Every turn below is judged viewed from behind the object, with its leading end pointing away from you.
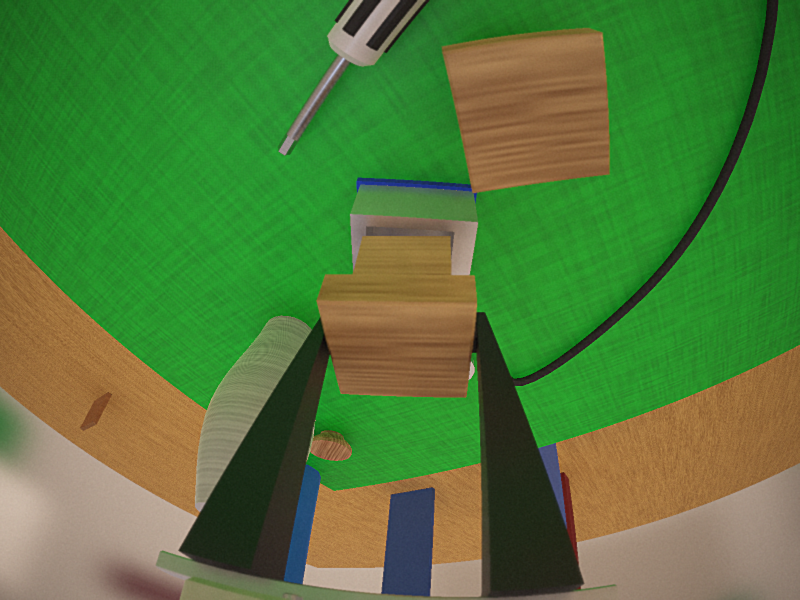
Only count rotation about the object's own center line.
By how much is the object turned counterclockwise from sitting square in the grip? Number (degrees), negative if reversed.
-2
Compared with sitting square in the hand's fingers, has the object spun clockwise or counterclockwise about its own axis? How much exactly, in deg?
2 degrees clockwise
